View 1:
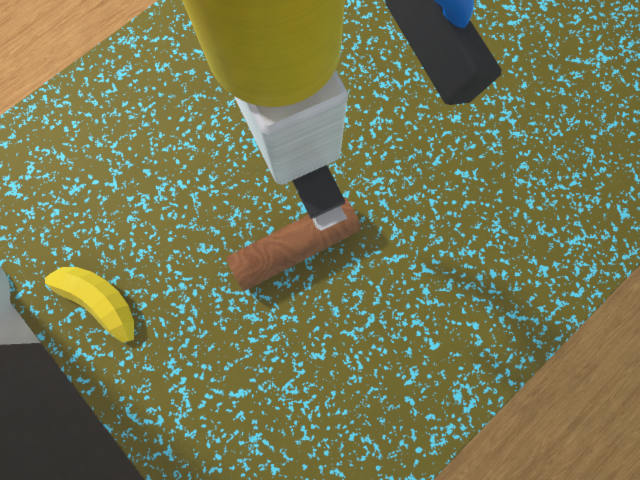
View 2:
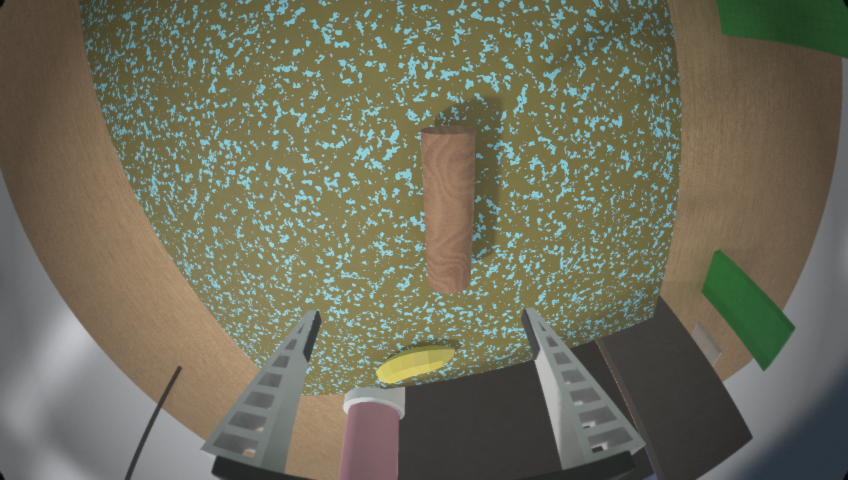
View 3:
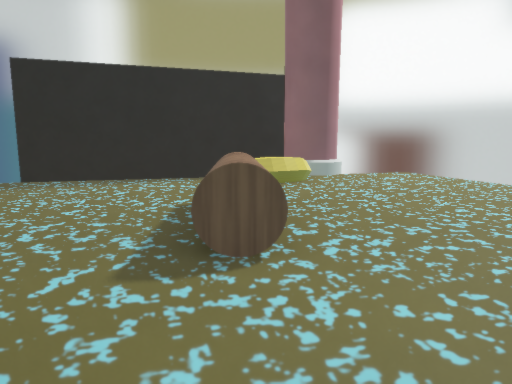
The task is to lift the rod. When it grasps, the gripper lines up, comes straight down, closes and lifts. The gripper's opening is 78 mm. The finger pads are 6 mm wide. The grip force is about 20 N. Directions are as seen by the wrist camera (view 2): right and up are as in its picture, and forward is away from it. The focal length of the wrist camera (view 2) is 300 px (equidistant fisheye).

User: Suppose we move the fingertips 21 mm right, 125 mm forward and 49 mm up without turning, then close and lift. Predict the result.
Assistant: It's held firmly, and lifts cleanly.
